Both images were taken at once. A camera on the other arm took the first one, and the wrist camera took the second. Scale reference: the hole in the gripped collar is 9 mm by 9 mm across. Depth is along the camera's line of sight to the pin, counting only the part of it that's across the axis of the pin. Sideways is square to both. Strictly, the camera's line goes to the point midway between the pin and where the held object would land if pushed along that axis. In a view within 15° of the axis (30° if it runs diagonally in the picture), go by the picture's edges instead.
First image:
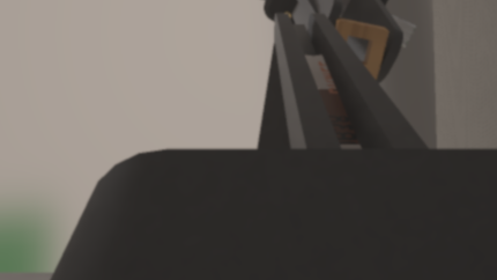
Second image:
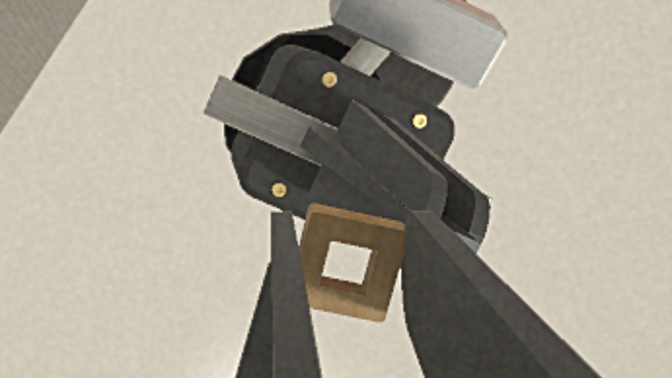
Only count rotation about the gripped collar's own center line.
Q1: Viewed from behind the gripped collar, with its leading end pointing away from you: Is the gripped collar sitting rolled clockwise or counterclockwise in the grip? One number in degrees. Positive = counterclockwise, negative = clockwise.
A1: -13
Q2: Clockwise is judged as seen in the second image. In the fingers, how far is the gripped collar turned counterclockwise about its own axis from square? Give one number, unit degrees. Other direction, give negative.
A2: -13
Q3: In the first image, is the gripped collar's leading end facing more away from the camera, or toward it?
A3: toward
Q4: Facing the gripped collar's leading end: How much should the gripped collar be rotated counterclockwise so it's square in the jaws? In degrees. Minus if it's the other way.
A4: -13
